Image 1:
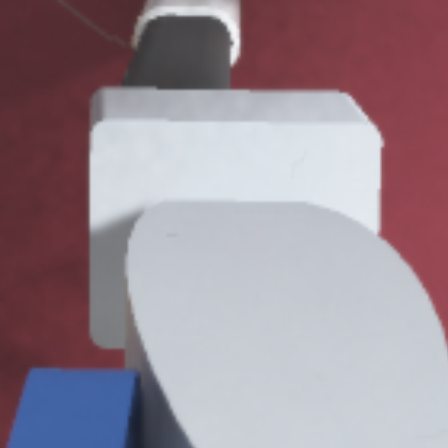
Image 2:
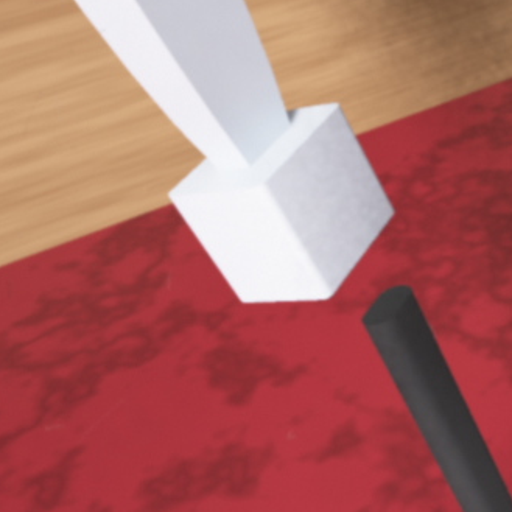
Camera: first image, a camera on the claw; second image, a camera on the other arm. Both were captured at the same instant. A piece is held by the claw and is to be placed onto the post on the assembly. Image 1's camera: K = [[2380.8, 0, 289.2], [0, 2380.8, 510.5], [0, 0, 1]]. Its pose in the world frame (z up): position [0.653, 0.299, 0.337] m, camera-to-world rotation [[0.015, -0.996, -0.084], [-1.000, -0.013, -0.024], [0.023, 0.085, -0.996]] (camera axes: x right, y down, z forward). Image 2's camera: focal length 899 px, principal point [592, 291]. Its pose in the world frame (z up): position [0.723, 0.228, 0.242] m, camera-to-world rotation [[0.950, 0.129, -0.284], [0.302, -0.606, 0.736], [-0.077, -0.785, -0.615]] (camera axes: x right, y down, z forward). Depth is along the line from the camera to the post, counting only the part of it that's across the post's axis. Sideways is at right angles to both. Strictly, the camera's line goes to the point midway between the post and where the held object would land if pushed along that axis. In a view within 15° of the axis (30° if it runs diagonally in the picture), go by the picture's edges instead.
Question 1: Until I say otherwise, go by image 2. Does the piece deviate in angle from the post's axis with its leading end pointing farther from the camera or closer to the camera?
farther

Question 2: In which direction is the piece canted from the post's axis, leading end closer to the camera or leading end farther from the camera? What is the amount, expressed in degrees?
2 degrees farther

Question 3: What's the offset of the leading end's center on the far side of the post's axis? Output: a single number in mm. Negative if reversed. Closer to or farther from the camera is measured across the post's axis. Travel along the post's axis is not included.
-1.2

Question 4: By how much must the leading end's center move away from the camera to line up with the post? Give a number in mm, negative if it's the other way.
1.2

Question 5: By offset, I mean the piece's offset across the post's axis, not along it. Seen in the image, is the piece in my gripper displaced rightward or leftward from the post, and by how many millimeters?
Leftward, 4.4 mm

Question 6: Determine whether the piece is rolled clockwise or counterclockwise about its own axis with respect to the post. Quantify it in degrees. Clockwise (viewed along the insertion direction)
0 degrees

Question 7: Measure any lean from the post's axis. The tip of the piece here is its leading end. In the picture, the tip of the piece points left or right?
right

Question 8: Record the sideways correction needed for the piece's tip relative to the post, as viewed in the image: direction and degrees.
Left, 2°

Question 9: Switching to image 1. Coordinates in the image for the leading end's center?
[221, 194]

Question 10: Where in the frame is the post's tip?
[166, 134]

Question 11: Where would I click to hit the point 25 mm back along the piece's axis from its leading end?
[245, 269]

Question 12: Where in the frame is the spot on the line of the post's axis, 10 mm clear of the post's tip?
[161, 156]

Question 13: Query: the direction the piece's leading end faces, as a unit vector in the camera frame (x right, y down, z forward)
[-0.08, -0.29, 0.95]

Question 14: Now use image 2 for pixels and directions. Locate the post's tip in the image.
[386, 304]

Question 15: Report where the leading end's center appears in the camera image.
[321, 256]

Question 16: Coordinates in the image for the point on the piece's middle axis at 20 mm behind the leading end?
[233, 111]

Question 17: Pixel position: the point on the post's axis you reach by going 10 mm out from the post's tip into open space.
[354, 240]

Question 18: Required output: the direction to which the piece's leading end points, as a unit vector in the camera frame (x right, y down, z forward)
[0.29, 0.76, 0.59]

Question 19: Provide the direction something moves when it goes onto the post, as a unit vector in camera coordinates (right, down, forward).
[0.27, 0.79, 0.54]

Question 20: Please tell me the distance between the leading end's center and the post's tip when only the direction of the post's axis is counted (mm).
10.6

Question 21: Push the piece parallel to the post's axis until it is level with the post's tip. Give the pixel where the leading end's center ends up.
[357, 324]

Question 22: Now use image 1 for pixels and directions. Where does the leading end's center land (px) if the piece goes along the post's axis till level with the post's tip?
[222, 169]
